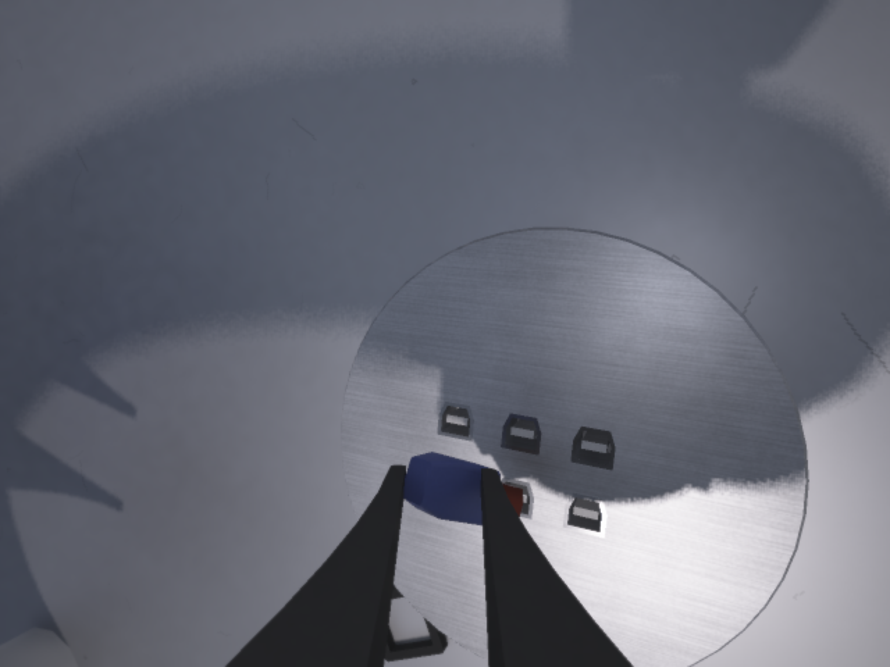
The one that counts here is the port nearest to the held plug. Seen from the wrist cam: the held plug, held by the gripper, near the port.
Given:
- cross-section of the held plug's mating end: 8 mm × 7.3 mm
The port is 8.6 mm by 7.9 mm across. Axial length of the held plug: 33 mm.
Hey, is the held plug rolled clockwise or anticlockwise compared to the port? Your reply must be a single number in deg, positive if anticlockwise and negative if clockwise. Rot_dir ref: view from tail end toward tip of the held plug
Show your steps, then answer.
Across its tip, its midline runs from [507, 514] to [515, 486]
Matched to the port, that would run from [507, 514] to [515, 486]
So it's rolled about 0°
Answer: 0

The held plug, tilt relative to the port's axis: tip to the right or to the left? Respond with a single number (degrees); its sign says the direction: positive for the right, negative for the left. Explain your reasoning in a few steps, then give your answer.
Tip at [511, 500]
30 mm back along its center line: [426, 482]
If it were straight, that would be at [473, 551]
The difference has a component of 56.9 px to the left
At about 4.45 px/mm, that's 56.9 / 4.45 = 12.8 mm
Its tail end leans asin(12.8 / 30) = 25° that way, so its tip points to the right
Answer: 25

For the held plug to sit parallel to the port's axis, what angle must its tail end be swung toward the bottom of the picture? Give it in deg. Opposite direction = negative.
22

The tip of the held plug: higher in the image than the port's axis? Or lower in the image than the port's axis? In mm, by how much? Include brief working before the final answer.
Tip at [511, 500], port at [514, 497]
Gap along the axis ≈ 11.7 mm
Pushed straight in, it lands at [522, 485]
Its miss has a component of 12.9 px toward the top of the picture
Scale that way ≈ 3.54 px/mm
Offset = 12.9 / 3.54 = 3.6 mm
Answer: 3.6 mm higher

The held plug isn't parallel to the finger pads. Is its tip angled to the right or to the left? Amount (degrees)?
45 degrees right

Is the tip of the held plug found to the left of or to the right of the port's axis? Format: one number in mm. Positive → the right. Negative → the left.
2.1

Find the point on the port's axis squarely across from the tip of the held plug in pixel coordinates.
[503, 513]
